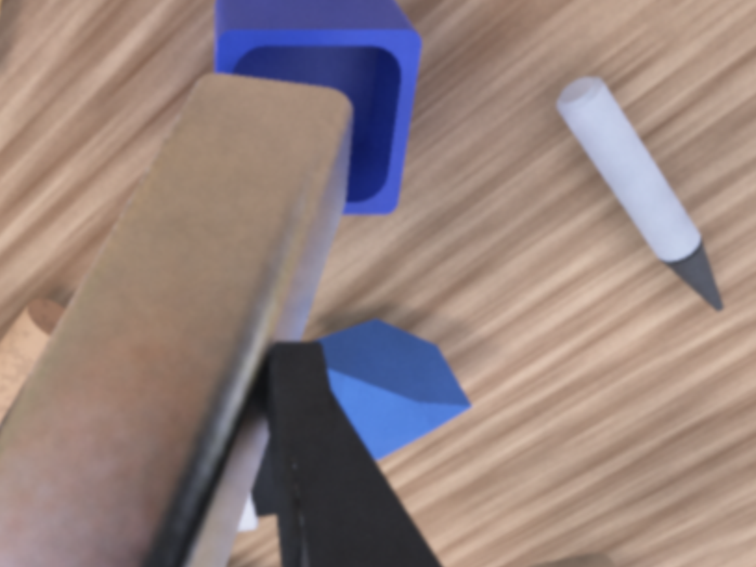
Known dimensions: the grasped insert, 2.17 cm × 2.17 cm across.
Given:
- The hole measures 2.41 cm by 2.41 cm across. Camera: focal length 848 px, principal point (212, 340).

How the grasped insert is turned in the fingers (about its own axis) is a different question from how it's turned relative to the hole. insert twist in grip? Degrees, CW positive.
-2°
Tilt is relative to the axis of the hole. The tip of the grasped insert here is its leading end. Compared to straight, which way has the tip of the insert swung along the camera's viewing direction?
Toward the camera
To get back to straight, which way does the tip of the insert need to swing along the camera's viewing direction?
Away from the camera
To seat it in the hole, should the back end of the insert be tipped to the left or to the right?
right
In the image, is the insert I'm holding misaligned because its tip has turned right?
Yes
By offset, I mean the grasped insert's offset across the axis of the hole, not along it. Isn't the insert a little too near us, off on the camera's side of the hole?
Yes
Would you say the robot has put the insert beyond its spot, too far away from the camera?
No
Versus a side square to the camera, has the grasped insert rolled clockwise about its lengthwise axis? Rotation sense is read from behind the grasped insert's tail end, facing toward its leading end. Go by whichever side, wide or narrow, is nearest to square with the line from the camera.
no
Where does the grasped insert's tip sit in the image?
(271, 149)
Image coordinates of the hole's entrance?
(312, 128)
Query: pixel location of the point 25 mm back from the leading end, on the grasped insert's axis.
(217, 272)
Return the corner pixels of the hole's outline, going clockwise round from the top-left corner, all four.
(232, 45), (406, 45), (384, 202), (229, 202)
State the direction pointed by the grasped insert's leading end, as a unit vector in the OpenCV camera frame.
[0.30, -0.73, 0.61]
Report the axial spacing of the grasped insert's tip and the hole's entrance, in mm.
7.9
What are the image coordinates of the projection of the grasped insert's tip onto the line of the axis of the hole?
(318, 151)
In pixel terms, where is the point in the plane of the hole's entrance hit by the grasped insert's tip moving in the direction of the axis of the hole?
(268, 127)
